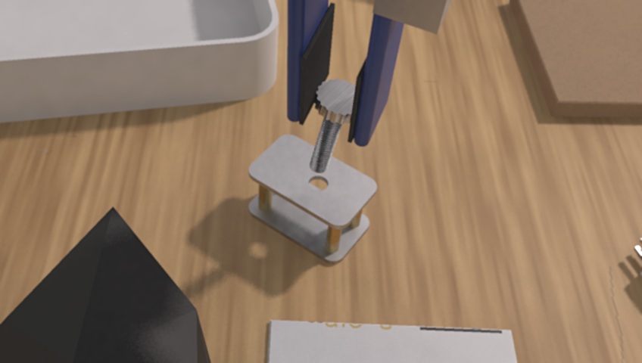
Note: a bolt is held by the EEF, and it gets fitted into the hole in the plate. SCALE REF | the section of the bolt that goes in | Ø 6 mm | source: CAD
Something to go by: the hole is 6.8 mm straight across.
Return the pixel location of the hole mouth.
(318, 183)

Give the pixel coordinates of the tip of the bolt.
(318, 166)

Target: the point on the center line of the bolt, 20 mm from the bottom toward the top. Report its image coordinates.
(331, 126)

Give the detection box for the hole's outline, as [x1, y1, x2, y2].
[308, 175, 328, 190]

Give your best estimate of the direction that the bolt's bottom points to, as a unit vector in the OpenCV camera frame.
[-0.20, 0.60, 0.78]

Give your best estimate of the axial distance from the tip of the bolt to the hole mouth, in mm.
11.2

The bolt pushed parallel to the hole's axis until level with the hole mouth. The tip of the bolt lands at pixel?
(315, 188)

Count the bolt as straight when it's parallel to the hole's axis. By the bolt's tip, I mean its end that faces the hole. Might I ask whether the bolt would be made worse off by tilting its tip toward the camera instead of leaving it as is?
No

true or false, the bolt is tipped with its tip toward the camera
false

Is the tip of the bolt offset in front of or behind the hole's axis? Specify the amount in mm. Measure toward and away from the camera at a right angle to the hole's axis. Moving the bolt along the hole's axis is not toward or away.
2.5 mm in front
